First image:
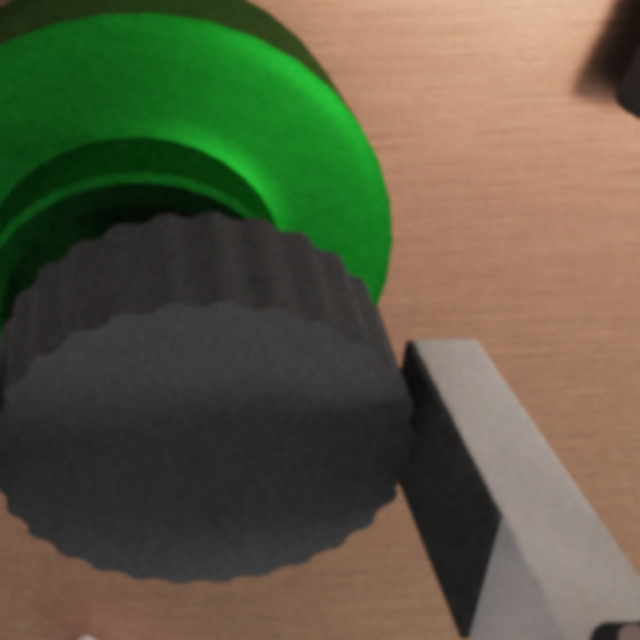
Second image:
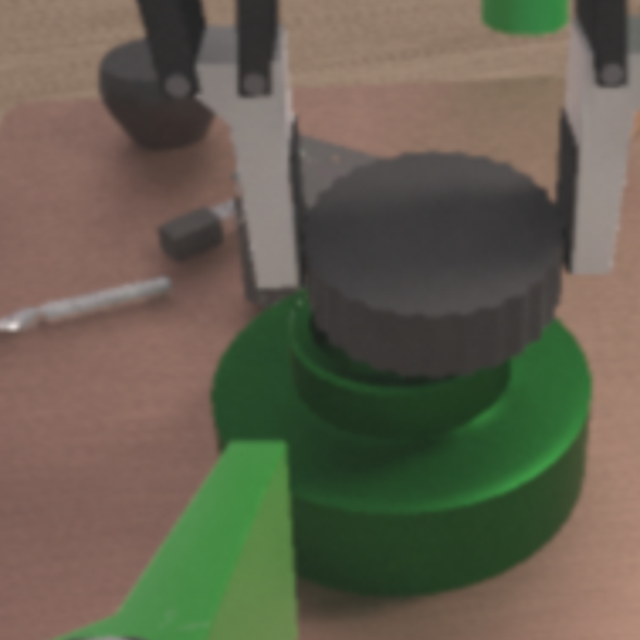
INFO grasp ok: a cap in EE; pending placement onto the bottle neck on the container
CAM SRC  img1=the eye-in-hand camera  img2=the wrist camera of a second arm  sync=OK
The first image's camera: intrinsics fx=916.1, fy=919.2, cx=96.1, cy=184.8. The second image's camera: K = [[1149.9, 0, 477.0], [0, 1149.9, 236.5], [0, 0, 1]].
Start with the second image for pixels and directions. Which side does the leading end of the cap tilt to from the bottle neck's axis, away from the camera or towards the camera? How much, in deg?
7° away
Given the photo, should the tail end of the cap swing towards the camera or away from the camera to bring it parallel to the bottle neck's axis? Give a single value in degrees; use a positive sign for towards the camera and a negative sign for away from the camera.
-7
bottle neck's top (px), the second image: (401, 318)
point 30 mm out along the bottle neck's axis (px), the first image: (144, 453)
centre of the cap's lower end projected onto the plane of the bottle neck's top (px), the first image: (184, 327)
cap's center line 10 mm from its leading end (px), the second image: (434, 253)
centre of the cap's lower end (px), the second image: (435, 285)
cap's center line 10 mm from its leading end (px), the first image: (195, 415)
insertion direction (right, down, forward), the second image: [-0.01, 0.85, 0.53]
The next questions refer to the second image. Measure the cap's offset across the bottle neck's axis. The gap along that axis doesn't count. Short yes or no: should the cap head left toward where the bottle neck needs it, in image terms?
Yes
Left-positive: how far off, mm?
-8.3 mm
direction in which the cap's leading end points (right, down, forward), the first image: [0.01, -0.57, 0.82]
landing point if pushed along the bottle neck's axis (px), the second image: (435, 319)
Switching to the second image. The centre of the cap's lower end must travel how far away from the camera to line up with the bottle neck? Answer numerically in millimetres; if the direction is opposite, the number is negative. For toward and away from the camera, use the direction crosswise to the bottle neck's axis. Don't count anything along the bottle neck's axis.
+0.8
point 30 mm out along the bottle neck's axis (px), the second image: (398, 212)
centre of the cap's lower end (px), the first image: (190, 366)
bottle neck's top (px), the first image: (135, 322)
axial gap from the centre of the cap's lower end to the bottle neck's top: 10.0 mm
